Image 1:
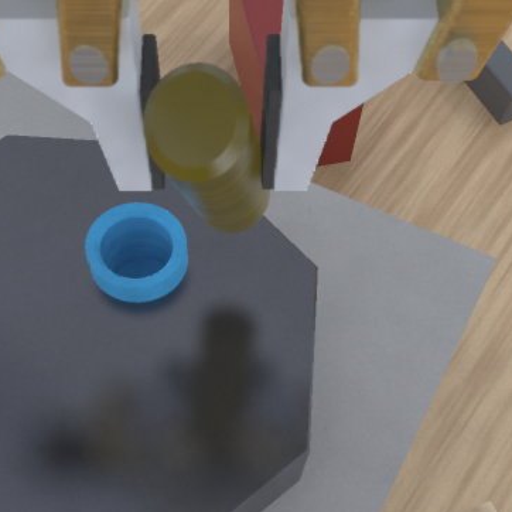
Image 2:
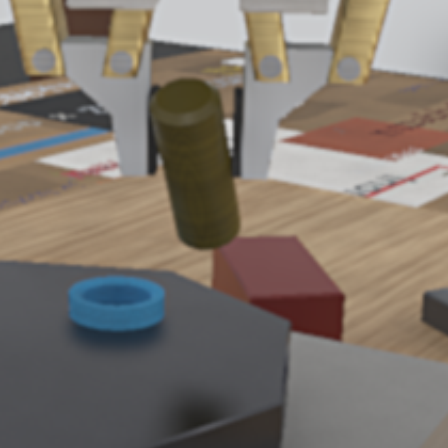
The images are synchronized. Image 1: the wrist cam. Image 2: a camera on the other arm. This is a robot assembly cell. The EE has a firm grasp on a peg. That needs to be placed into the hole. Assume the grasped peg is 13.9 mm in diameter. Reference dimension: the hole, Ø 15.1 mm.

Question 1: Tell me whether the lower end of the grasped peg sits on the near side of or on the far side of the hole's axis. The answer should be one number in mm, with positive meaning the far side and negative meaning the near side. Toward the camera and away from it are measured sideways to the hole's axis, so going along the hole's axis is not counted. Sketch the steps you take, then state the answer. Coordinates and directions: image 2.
Image 2: lower end at (209, 231), hole at (116, 292)
Image 1: lower end at (232, 193), hole at (135, 244)
Let g be the gap along the axis, d the offset away from image 2's camera, and s the offset to the right in image 2
s ≈ 19.6 mm
In image 2 it looks 12.9 mm out along the axis: 0.94 g + 0.34 d - 0.01 s = 12.9
In image 1 it looks 5.6 mm out along the axis: 0.63 g + 0.77 d - 0.12 s = 5.6
Solving: g = 14.5 mm, d = -1.5 mm
=> -1.5

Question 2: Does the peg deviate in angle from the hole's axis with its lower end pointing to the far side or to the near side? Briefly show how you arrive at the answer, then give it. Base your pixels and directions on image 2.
If it were straight, the peg would be seen about 73° from end-on
It's seen about 45° from end-on
Its back end leans 73 - 45 = 28° to the near side, so its lower end points to the far side
=> far side

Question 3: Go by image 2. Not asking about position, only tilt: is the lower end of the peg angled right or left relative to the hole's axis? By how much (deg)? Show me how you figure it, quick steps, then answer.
Lower end at (209, 231)
30 mm back along its center line: (189, 124)
If it were straight, that would be at (213, 90)
The difference has a component of 25.3 px left
At about 5.01 px/mm, that's 25.3 / 5.01 = 5.0 mm
Its back end leans asin(5.0 / 30) = 10° that way, so its lower end points right
=> 10 deg right

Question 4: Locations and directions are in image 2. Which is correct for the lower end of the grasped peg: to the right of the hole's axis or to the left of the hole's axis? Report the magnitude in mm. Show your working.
Lower end at (209, 231), hole at (116, 292)
Gap along the axis ≈ 14.7 mm
Pushed straight in, it lands at (207, 296)
Its miss has a component of 91.1 px right
Scale that way ≈ 4.66 px/mm
Offset = 91.1 / 4.66 = 19.5 mm
=> 19.5 mm right
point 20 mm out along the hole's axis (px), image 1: (120, 166)
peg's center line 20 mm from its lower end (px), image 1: (215, 160)
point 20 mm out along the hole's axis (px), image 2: (117, 202)
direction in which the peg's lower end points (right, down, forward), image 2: [0.15, 0.74, 0.66]
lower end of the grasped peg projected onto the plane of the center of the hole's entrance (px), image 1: (232, 248)

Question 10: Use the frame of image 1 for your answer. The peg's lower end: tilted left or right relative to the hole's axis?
right

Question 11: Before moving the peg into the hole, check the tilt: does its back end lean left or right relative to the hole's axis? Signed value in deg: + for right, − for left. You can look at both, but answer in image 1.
-11

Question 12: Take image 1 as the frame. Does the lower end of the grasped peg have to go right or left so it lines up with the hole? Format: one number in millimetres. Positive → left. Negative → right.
19.4

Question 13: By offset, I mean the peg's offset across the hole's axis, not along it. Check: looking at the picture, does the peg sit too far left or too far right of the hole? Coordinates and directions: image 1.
Too far right
